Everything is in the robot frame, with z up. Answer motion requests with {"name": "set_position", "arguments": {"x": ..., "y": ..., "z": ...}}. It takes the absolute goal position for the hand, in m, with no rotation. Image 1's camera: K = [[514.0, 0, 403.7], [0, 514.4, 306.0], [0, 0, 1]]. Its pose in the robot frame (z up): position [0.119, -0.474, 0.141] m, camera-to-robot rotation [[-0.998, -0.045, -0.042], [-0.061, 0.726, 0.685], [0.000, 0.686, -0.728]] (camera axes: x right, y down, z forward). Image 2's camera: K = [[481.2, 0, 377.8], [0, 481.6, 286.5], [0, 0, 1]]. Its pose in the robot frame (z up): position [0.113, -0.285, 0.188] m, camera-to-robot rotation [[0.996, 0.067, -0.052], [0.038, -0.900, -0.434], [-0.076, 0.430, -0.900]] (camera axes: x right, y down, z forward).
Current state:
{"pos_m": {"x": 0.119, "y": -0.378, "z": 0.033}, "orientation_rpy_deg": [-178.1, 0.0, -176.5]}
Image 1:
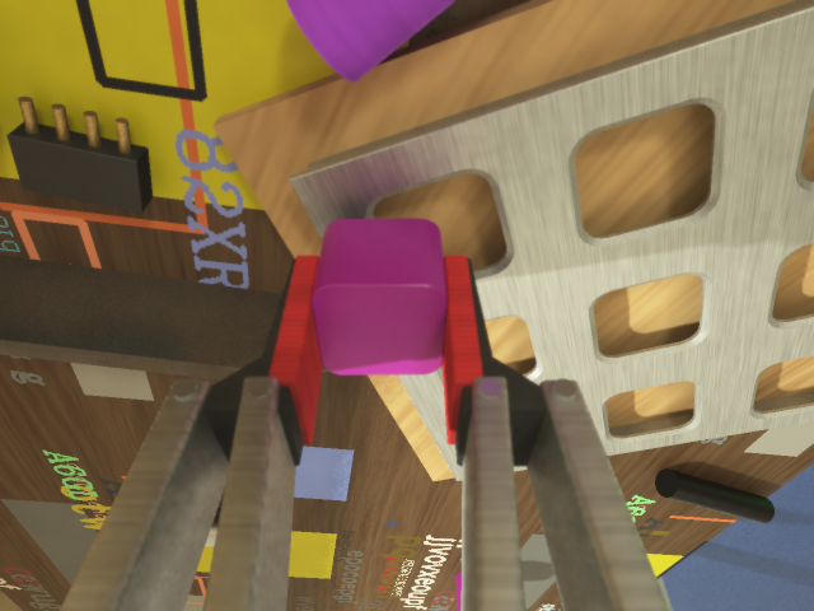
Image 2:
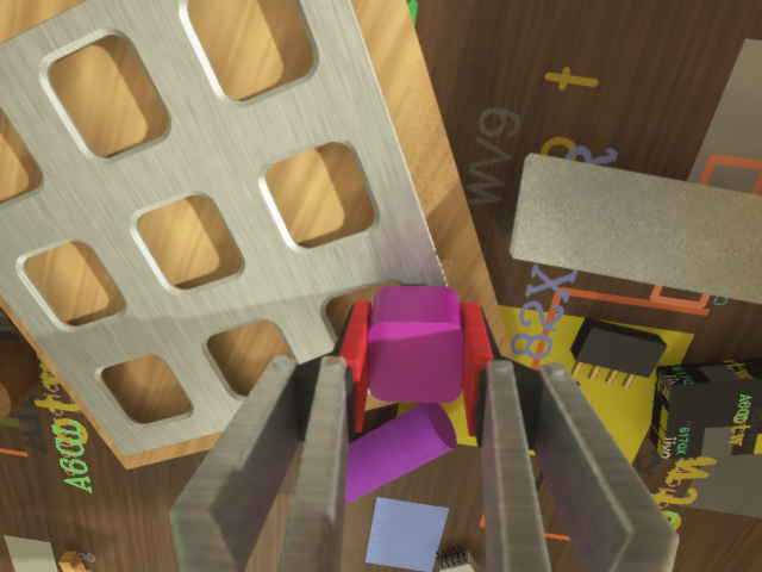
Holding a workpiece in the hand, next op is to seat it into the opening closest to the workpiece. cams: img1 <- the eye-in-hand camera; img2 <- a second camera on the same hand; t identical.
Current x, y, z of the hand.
{"x": 0.119, "y": -0.378, "z": 0.033}

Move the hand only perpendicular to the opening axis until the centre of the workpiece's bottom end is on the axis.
{"name": "set_position", "arguments": {"x": 0.102, "y": -0.385, "z": 0.033}}

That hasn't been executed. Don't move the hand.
{"name": "set_position", "arguments": {"x": 0.119, "y": -0.378, "z": 0.033}}
